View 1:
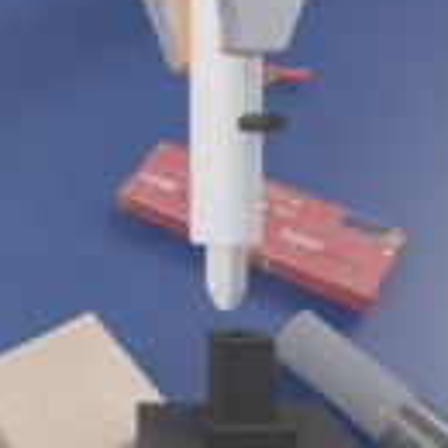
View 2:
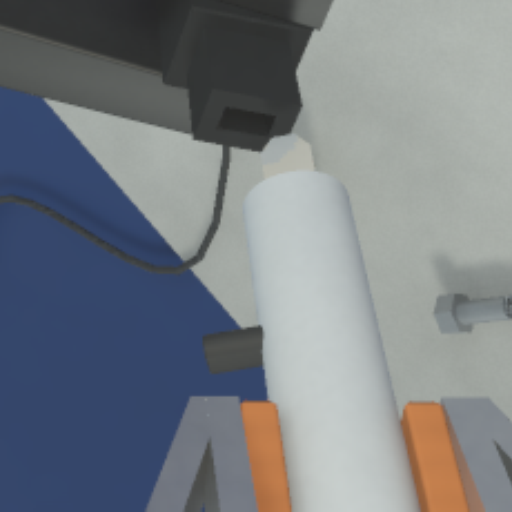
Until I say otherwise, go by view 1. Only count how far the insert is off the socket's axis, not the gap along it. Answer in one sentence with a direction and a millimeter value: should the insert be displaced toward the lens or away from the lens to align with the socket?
It should be displaced 2 mm toward the lens.

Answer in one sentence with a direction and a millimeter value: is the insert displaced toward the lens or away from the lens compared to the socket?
It is displaced 2 mm away from the lens.

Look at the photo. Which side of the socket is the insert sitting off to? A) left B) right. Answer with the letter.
A

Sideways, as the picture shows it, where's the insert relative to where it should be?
Too far left
